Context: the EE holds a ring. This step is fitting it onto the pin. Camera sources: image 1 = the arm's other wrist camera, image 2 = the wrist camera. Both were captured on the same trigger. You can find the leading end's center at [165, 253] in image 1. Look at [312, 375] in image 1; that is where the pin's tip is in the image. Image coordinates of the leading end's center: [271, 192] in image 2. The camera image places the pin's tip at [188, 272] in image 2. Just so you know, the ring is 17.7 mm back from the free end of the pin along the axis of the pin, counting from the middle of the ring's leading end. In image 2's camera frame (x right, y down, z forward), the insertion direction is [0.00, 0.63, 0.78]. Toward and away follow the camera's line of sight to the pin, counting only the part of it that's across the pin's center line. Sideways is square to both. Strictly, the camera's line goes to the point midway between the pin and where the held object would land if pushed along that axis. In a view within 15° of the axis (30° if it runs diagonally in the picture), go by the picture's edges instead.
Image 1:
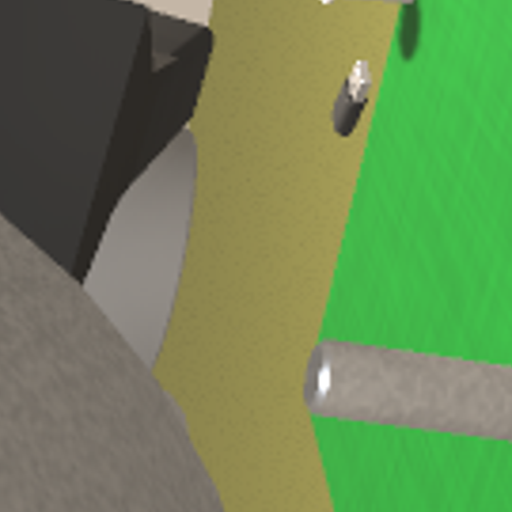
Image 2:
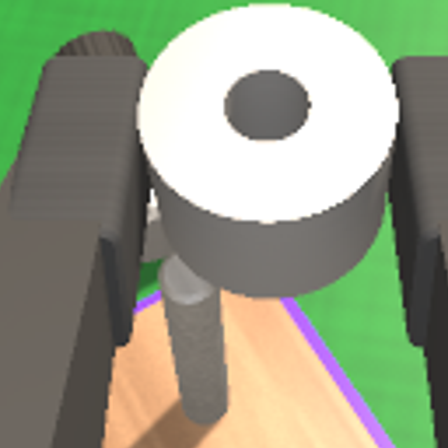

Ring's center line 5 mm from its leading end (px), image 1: [112, 246]
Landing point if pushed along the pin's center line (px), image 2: [271, 271]
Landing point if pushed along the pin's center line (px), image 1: [339, 282]
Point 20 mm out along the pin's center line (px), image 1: [113, 346]
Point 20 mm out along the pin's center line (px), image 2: [176, 183]
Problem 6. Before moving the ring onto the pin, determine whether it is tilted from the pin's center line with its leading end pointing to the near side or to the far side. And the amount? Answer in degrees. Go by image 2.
1 degree to the far side
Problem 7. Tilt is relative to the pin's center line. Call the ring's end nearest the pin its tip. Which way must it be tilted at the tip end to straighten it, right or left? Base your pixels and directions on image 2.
left
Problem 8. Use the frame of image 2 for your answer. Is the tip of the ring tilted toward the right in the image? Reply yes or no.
yes
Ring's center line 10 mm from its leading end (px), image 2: [269, 141]
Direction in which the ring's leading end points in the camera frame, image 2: [0.03, 0.61, 0.80]
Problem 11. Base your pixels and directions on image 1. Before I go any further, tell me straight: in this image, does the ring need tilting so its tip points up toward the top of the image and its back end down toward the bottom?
No
